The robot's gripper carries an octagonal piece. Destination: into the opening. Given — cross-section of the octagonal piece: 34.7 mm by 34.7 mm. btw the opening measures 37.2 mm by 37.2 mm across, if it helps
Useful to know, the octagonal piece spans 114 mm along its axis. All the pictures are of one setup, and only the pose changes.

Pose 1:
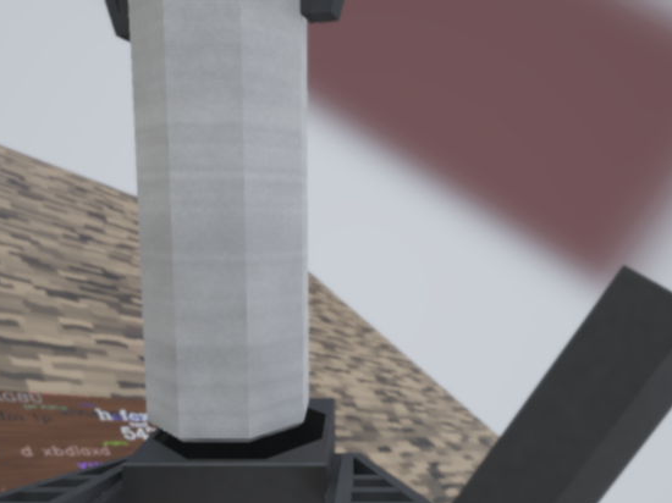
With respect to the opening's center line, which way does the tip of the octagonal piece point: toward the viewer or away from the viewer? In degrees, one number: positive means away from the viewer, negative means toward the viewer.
0

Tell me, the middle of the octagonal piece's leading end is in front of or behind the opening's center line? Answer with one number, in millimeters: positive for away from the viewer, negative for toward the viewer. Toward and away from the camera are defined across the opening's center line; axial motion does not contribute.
3

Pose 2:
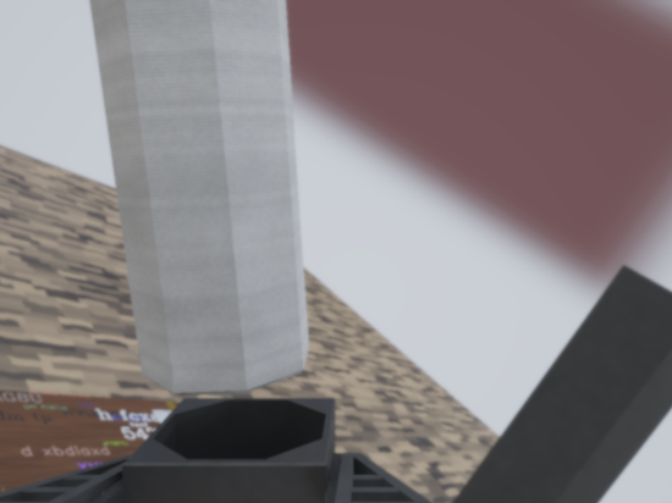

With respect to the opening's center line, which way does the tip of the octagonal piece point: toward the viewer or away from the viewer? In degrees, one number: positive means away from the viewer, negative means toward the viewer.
5

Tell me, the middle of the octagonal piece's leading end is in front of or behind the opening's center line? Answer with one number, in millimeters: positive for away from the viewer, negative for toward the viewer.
0

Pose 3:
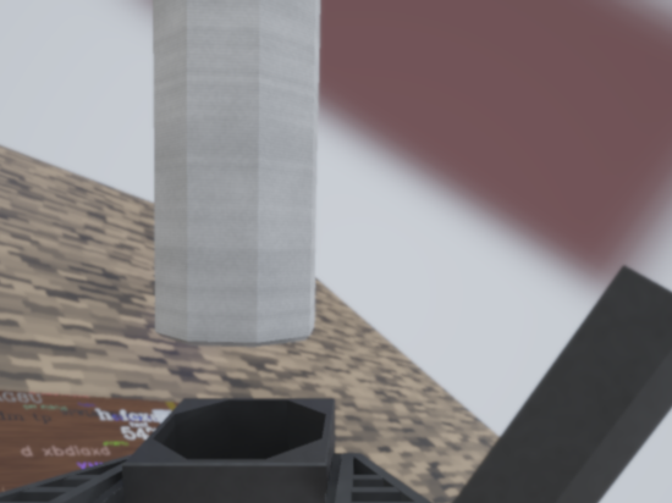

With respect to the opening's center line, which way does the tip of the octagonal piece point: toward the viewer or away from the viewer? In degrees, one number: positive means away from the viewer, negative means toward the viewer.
-3

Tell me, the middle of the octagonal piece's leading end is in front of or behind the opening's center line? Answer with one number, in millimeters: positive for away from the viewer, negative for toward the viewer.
6

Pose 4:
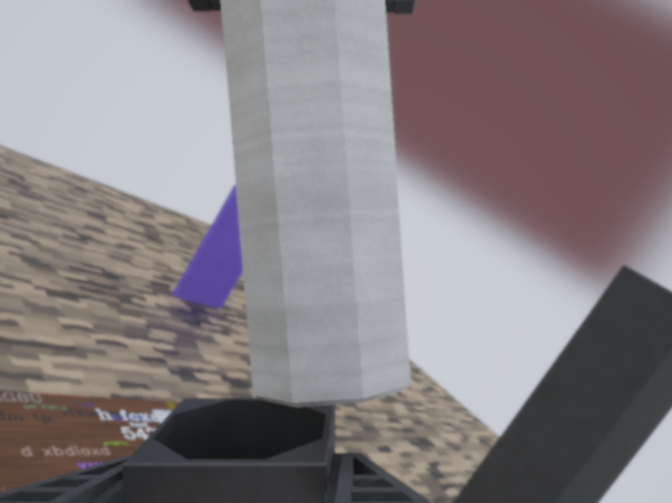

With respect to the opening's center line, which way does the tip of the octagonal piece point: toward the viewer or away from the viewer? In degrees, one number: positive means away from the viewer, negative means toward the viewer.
-6

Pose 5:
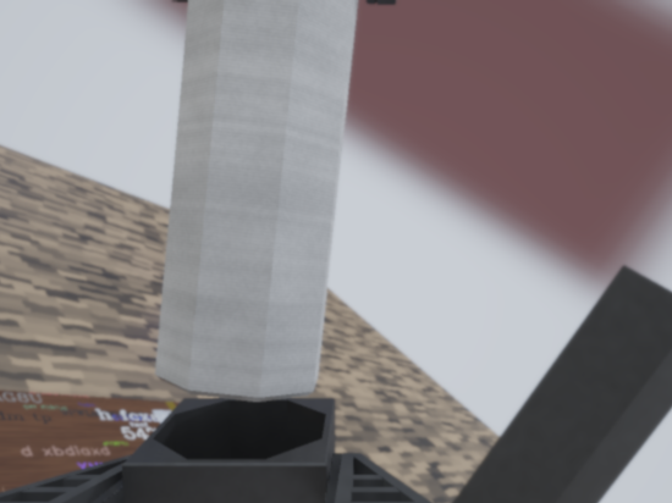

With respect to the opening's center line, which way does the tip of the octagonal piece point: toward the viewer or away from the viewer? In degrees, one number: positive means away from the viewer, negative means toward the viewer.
-3

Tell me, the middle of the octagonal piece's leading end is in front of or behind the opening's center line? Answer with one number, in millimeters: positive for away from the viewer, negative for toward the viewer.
1

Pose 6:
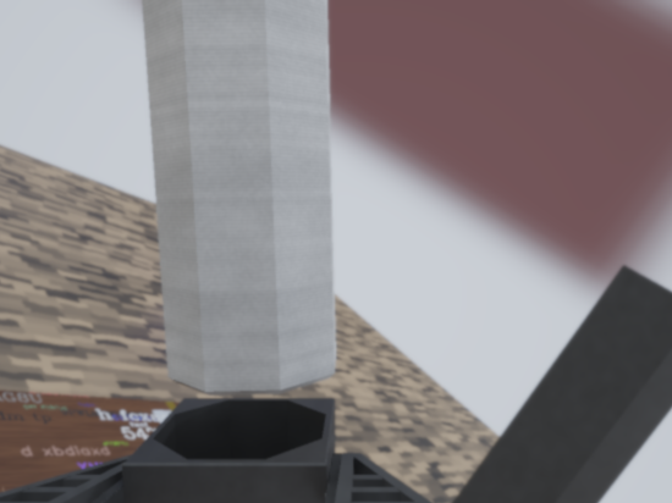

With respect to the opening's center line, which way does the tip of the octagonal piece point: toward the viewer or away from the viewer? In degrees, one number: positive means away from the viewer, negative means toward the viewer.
0

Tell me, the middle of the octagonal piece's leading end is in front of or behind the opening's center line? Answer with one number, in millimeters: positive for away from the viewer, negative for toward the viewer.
-5

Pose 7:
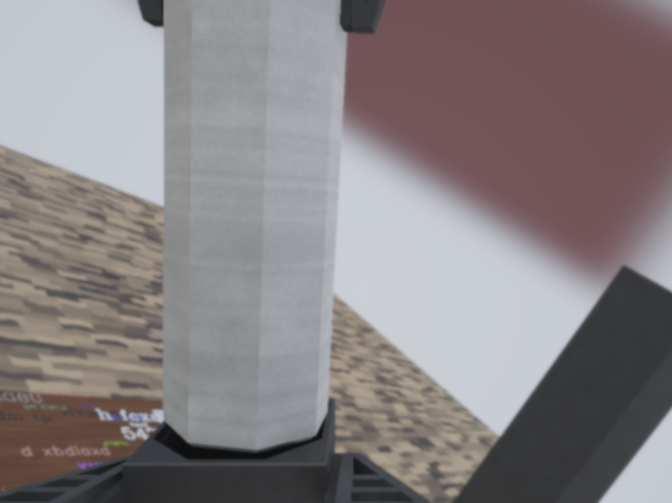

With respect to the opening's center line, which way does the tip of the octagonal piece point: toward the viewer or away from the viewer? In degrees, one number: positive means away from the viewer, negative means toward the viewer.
2

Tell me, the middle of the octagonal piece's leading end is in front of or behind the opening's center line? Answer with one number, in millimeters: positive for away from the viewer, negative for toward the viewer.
0

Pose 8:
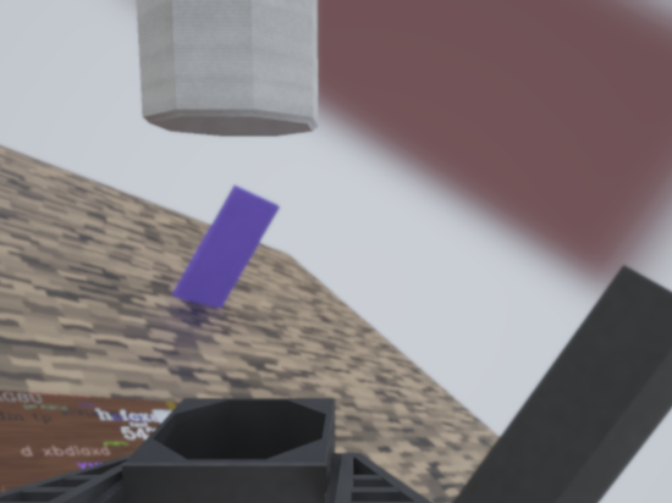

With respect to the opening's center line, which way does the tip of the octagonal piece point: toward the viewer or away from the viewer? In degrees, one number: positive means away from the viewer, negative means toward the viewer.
0

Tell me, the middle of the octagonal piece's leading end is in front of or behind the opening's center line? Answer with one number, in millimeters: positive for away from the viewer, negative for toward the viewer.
0
